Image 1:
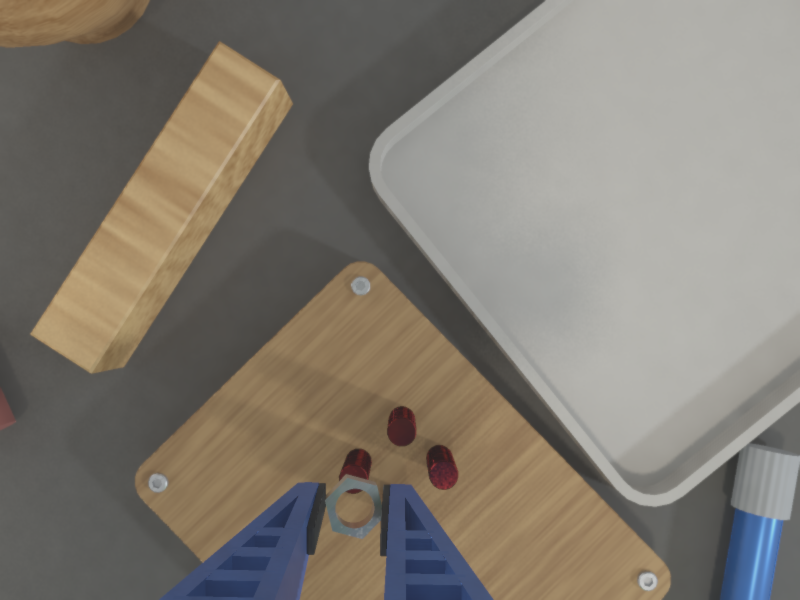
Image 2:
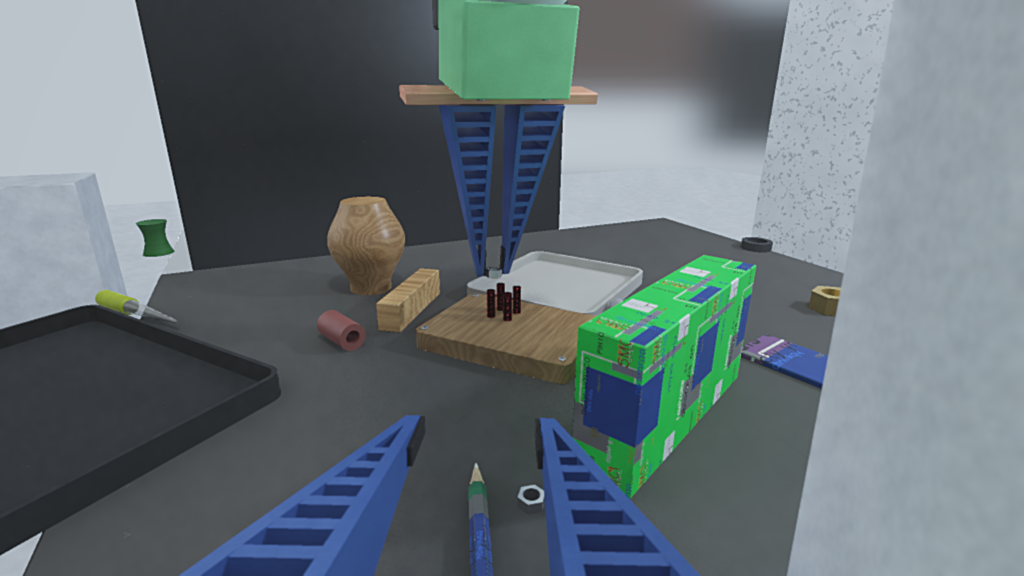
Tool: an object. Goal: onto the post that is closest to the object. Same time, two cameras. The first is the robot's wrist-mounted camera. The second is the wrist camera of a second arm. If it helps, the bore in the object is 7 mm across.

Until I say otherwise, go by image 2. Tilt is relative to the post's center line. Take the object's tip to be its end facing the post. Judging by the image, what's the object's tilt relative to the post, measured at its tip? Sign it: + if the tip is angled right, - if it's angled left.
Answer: -5°

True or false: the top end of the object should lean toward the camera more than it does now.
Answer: True

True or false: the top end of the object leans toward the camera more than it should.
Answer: False

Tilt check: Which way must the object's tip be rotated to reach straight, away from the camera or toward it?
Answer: The tip must be rotated 6° away from the camera.

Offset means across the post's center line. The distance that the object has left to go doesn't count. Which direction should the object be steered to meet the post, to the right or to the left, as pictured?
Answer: It should be steered to the left.

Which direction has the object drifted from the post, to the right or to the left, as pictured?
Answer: It has drifted to the right.

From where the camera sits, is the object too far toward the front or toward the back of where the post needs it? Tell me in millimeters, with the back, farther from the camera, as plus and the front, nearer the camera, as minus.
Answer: -1.9 mm

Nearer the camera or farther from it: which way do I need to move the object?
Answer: Farther from it.
